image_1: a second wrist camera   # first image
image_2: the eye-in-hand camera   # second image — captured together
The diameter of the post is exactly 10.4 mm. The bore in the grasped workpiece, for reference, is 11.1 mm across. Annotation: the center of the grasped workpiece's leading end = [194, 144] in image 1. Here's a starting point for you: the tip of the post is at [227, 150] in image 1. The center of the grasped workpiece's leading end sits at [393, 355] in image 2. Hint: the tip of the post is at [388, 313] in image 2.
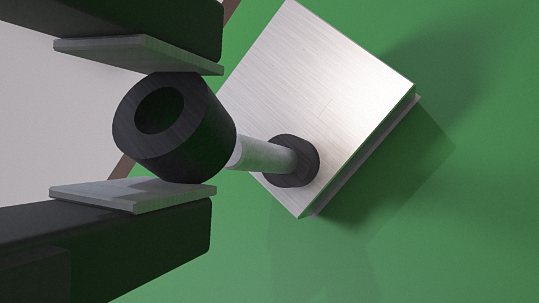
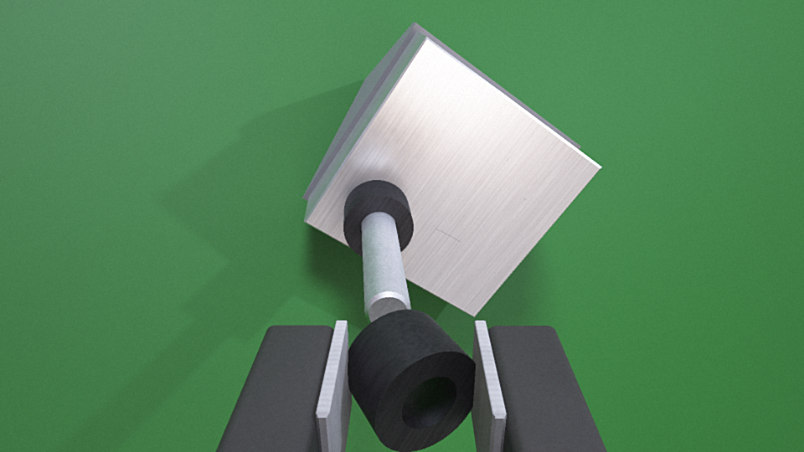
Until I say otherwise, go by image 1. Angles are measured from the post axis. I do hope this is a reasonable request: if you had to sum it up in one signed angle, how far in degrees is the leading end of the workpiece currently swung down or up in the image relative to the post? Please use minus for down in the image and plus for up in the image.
-22°

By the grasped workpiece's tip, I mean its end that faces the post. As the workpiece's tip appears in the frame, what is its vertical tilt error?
Tip tilted down
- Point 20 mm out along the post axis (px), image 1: [182, 142]
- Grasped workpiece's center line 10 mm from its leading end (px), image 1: [171, 121]
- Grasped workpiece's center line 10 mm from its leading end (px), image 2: [417, 387]
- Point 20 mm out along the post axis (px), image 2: [394, 372]
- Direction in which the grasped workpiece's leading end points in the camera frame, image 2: [-0.46, -0.39, 0.80]
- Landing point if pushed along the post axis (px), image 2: [388, 312]
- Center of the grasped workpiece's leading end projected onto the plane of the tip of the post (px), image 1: [226, 150]

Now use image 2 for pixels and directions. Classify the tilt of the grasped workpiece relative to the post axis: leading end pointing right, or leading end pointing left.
Left
